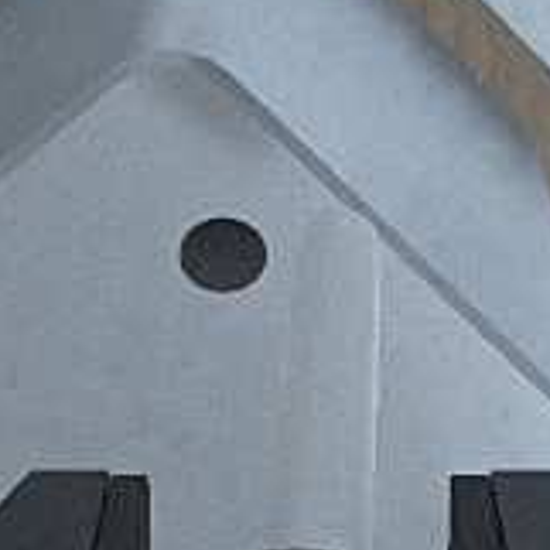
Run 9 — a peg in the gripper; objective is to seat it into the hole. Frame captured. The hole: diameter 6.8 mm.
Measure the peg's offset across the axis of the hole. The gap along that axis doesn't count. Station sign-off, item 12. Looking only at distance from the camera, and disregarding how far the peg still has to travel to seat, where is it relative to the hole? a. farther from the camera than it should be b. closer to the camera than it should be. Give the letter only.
b

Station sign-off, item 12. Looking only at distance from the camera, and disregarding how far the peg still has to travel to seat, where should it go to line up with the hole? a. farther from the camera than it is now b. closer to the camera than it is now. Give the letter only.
a

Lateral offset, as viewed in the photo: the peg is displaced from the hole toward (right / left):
Right

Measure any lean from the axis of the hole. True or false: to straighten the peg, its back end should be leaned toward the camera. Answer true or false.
false

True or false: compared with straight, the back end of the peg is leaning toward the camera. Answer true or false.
true

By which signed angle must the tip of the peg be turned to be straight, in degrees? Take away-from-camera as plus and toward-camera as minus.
-10°

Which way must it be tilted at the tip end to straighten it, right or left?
left
